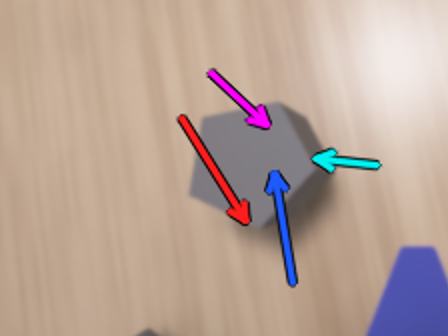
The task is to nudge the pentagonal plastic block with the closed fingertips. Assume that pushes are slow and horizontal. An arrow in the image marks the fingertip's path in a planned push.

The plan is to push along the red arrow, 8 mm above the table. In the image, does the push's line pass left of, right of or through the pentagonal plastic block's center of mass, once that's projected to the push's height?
Left of it

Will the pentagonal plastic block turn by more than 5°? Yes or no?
Yes
